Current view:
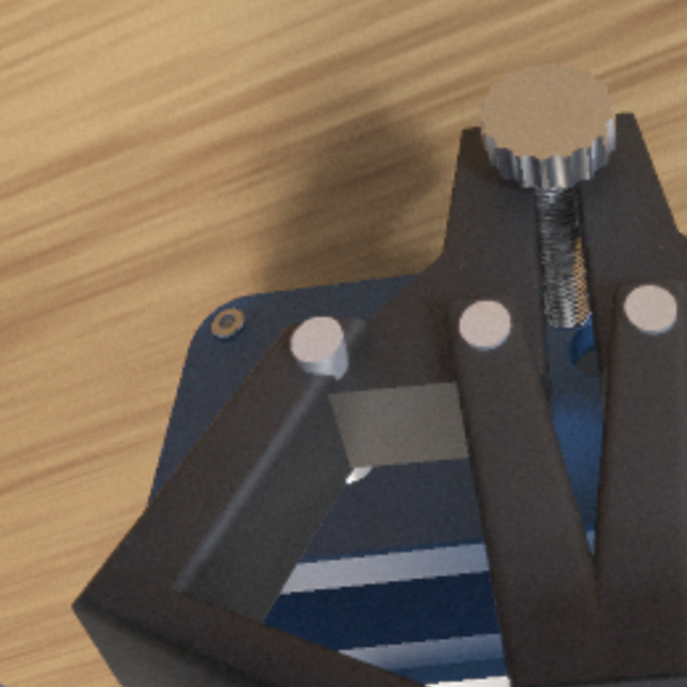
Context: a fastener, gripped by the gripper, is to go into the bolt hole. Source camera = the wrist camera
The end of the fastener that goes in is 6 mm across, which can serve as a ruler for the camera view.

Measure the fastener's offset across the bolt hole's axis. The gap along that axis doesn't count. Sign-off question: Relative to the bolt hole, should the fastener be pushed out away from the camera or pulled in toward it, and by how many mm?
Out away from the camera, 1 mm
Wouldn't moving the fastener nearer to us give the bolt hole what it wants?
No
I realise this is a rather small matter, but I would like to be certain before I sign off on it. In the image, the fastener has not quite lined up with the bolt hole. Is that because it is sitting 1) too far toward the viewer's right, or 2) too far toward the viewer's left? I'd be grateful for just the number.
2
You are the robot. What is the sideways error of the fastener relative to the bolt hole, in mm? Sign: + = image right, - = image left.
-3 mm
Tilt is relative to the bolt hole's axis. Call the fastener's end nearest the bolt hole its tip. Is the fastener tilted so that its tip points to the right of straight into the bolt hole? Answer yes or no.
no
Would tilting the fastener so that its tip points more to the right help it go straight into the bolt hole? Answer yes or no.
yes
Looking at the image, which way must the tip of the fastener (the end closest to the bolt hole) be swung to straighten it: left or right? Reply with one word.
right
